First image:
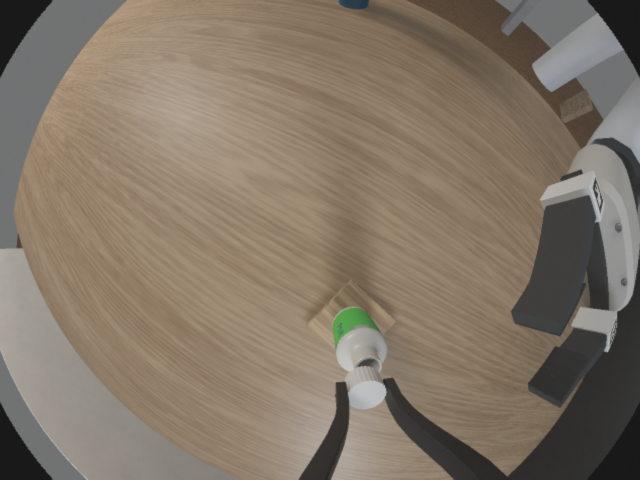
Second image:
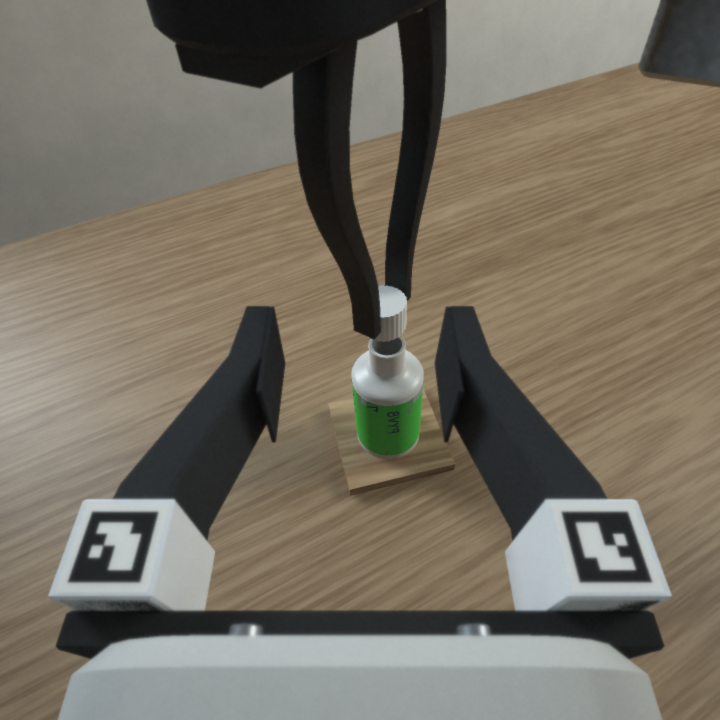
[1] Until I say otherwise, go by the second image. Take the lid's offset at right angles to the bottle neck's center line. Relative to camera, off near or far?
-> Far
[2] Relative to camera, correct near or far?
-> Near
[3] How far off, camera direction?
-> 6.5 mm too far from the camera.
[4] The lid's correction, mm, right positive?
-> 1.7 mm
